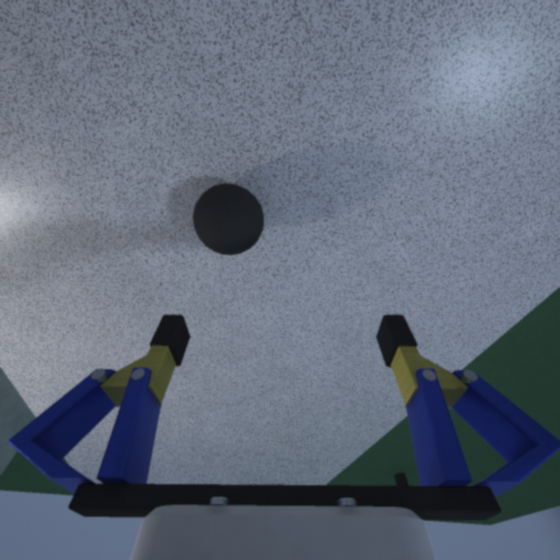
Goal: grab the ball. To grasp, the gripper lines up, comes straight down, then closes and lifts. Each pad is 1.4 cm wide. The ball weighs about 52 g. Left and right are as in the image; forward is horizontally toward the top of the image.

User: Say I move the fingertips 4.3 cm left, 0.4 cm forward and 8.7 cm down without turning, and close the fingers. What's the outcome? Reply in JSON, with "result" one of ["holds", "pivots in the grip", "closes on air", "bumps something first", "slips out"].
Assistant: {"result": "slips out"}

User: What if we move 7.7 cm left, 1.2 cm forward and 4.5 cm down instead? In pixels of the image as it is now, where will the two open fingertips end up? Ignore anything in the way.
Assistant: (75, 254) and (232, 254)

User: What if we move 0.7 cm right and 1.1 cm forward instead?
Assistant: (197, 311) and (398, 311)

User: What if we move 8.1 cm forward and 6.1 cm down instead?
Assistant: (186, 116) and (382, 115)
